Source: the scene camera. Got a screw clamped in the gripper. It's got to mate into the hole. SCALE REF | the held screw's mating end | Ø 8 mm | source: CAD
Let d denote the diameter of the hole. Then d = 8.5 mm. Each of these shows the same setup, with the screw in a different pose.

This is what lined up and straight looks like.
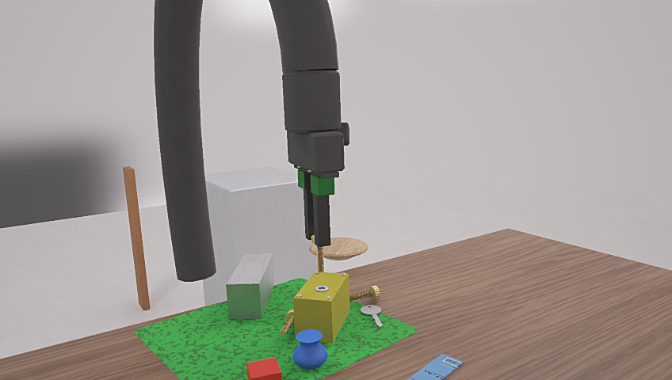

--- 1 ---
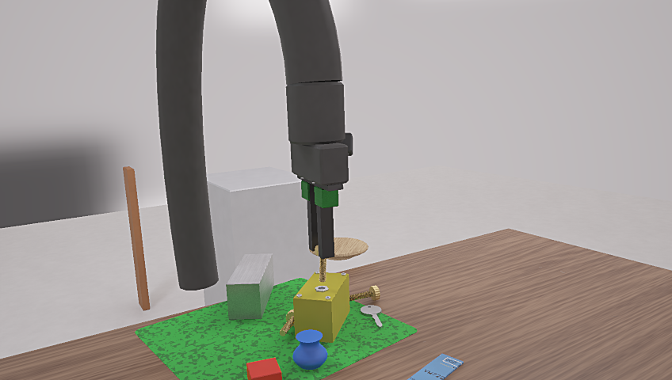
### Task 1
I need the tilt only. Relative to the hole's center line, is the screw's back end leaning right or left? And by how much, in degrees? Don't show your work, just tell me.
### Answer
Right, 4°
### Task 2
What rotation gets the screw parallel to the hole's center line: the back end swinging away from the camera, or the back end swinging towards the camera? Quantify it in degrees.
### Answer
Away, 9°
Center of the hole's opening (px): (321,288)
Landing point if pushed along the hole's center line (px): (322,287)

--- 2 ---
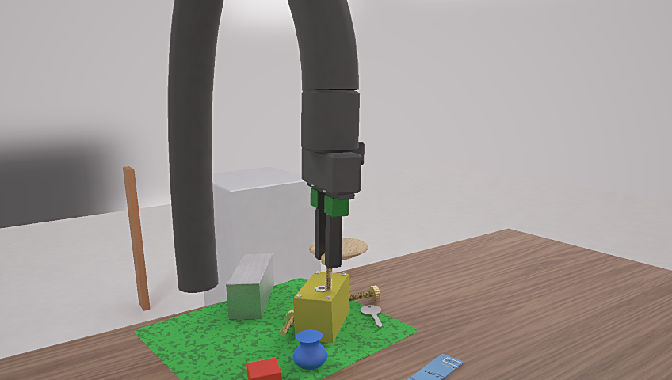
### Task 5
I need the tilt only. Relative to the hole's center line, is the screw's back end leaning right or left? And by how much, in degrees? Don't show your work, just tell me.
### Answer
Right, 5°
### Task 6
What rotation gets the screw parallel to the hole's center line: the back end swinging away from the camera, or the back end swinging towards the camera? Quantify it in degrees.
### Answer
Away, 10°
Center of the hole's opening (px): (321,288)
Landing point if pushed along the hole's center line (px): (327,290)

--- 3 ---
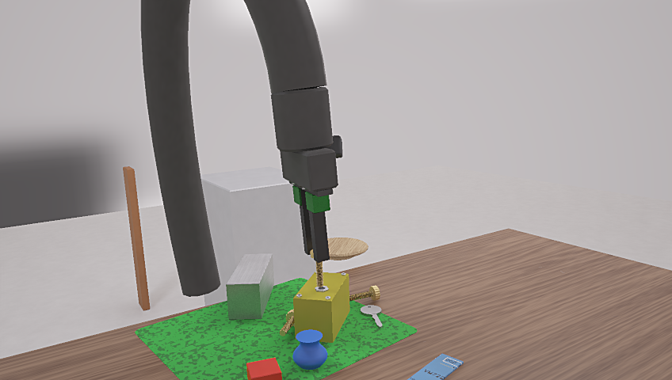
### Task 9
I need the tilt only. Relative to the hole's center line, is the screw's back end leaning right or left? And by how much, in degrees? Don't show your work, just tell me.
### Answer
0°
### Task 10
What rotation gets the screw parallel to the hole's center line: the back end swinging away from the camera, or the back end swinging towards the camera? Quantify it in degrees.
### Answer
0°
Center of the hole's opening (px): (321,288)
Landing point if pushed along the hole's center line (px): (320,287)

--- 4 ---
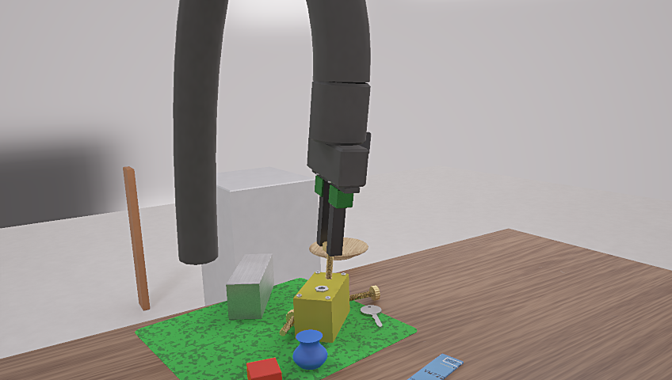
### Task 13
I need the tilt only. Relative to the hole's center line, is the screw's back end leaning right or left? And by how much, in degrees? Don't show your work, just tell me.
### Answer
Right, 6°
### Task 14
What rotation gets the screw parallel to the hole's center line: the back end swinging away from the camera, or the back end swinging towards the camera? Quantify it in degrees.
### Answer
Away, 5°
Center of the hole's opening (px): (321,288)
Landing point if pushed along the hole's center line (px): (328,286)
